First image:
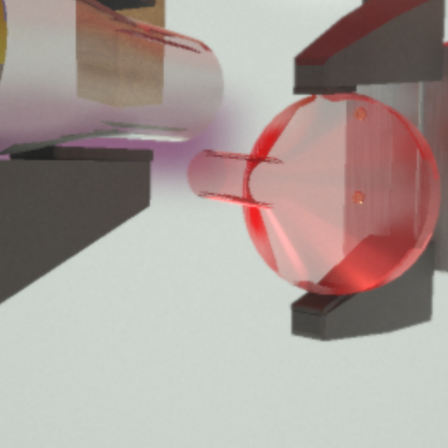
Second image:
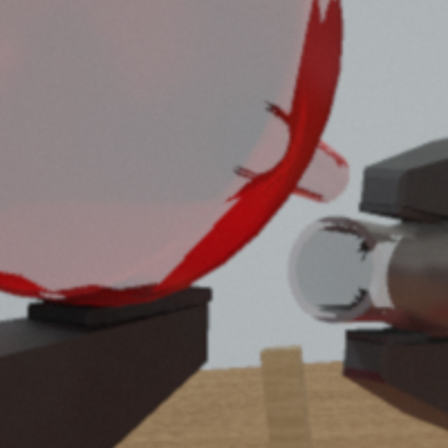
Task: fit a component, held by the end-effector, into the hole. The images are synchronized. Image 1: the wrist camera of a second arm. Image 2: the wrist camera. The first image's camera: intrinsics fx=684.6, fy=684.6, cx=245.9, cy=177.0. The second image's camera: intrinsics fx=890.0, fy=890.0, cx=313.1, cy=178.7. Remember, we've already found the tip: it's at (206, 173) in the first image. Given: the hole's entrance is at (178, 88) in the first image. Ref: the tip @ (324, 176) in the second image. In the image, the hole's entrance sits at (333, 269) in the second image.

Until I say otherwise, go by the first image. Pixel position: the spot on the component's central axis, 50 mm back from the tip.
(312, 189)

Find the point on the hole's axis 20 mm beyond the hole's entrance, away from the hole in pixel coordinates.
(228, 98)

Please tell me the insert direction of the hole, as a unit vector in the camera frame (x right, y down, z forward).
[-0.46, 0.01, -0.89]

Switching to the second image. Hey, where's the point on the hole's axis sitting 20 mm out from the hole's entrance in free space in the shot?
(278, 264)

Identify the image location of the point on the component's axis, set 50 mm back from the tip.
(170, 93)

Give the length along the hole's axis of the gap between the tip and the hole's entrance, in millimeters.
9 mm

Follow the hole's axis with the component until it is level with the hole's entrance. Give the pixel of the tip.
(347, 182)

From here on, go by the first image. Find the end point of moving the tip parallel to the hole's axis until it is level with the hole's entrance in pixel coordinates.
(181, 174)

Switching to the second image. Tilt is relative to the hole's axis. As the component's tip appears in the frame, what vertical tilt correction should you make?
Tip tilted up

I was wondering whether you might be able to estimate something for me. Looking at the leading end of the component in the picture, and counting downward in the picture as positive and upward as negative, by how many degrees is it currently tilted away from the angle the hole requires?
+6°

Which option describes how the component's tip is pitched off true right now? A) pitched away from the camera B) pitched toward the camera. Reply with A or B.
A

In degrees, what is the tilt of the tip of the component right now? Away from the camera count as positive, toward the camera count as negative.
+3°
